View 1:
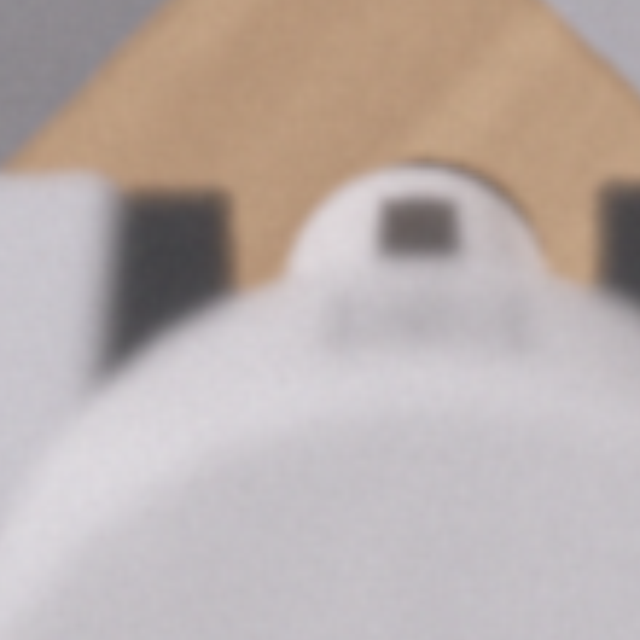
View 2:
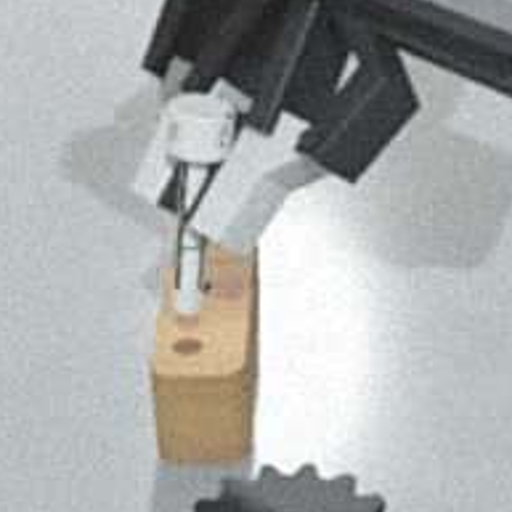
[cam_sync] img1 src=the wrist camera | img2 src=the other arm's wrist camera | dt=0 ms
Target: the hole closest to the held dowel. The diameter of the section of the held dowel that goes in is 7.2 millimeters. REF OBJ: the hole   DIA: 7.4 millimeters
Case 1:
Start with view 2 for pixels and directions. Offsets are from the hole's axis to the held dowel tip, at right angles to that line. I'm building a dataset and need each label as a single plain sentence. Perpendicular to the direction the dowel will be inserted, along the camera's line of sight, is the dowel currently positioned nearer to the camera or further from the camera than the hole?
It is positioned nearer to the camera.
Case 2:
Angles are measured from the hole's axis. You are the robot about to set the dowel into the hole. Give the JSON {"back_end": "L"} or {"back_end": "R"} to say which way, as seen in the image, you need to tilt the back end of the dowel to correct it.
{"back_end": "L"}
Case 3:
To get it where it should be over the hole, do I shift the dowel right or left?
left
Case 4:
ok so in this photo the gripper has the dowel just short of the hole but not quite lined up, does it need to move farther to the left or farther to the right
farther to the left
